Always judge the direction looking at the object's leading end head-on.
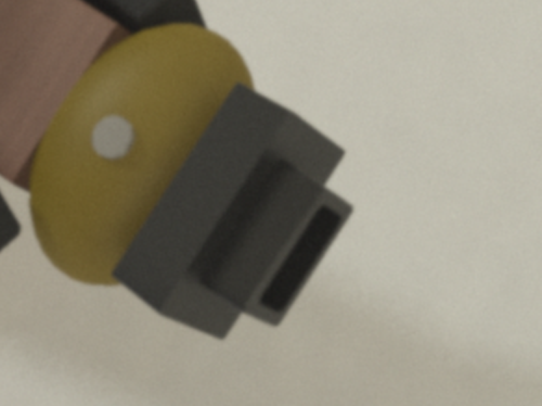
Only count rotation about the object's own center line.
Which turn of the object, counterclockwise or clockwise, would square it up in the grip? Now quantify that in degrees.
clockwise, 19°
